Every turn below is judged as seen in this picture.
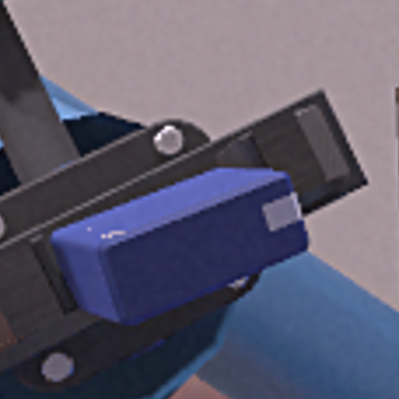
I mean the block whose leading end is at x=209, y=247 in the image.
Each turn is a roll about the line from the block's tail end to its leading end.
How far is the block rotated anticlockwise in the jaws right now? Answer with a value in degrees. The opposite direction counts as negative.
-6.8
